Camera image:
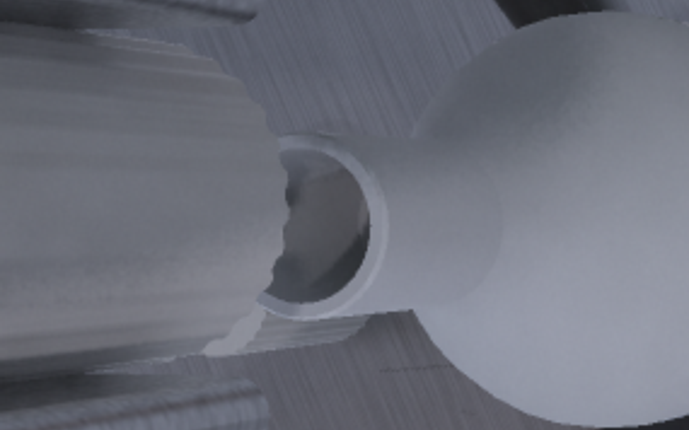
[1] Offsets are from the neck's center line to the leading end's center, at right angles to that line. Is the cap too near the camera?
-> Yes
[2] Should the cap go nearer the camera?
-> No
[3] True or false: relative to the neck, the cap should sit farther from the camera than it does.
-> True
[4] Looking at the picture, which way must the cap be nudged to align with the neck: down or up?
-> Down
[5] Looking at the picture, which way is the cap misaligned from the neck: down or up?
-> Up
